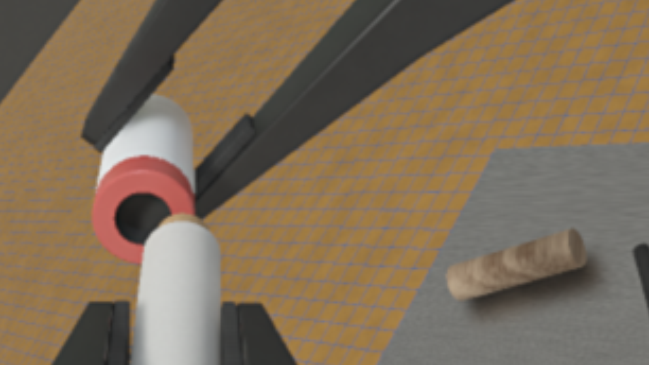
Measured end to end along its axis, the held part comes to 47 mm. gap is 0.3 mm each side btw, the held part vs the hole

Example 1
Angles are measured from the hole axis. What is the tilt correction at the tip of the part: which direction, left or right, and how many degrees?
Left, 2°

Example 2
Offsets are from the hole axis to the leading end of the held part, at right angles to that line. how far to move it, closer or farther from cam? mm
closer, 1.9 mm

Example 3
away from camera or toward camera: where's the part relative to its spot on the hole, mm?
away from camera, 1.9 mm

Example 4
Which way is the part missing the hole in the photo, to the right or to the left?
It's missing it to the right.

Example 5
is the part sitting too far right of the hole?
yes

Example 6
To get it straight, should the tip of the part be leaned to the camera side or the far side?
Lean it 3° to the far side.
